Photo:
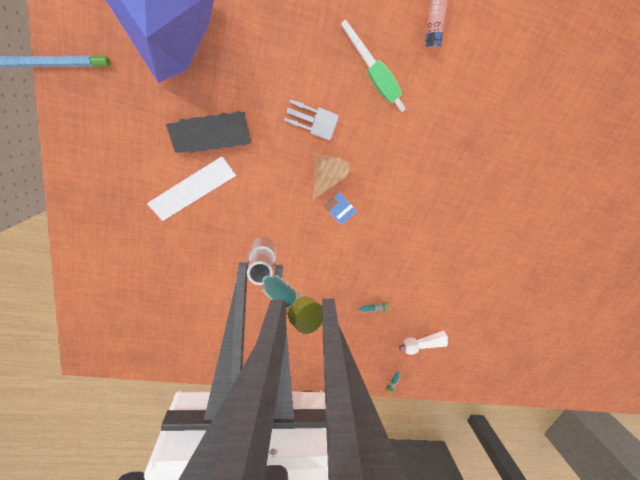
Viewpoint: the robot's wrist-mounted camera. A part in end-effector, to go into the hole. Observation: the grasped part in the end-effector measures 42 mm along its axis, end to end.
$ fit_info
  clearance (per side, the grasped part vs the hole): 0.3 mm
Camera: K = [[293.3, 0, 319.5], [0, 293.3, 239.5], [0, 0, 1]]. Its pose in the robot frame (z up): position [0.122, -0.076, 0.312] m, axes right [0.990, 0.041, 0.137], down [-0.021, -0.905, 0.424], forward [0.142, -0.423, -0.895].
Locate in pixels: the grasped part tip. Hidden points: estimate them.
[265, 278]
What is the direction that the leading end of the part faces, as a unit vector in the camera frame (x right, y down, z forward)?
[-0.53, -0.23, 0.81]
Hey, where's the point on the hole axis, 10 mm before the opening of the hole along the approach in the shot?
[258, 281]
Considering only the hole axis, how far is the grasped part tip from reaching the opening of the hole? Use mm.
9.6 mm
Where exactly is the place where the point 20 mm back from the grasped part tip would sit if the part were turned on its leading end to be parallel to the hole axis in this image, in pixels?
[263, 298]
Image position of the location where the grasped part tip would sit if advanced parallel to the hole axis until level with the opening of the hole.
[265, 271]
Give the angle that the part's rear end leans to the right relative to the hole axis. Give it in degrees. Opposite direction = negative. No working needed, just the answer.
24
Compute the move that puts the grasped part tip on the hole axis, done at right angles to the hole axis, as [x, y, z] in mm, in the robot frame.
[-2.9, -1.1, 0.2]
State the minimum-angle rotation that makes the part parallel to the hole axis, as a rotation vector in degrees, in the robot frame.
[1, -24, 4]
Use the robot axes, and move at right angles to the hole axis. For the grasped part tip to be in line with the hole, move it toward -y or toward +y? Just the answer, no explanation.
-y
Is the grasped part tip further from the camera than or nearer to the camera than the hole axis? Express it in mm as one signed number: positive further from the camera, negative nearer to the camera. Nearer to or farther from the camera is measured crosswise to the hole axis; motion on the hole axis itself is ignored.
-1.5
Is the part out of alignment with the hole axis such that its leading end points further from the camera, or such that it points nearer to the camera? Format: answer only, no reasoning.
further
